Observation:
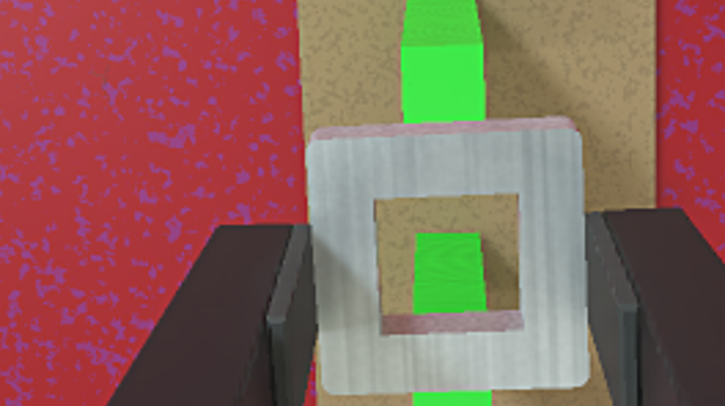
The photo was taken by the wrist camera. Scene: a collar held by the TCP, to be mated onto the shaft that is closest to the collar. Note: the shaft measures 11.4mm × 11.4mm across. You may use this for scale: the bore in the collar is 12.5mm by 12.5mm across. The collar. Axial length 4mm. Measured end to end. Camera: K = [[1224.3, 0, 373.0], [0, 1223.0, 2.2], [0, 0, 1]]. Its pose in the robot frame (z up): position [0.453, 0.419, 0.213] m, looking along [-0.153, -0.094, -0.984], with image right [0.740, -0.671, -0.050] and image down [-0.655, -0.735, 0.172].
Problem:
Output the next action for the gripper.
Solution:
It's lined up and straight, so guide it straight on.
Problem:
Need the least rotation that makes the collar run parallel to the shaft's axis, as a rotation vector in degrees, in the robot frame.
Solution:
[0, 0, 0]
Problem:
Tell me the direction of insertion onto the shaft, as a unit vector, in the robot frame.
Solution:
[0.00, 0.00, -1.00]
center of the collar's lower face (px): [448, 247]
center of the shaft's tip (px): [443, 86]
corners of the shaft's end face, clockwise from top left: [400, 47], [483, 44], [485, 124], [403, 126]
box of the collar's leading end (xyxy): [309, 115, 583, 373]
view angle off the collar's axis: 21°
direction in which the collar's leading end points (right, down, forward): [0.04, -0.17, 0.98]
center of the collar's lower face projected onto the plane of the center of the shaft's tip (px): [443, 85]
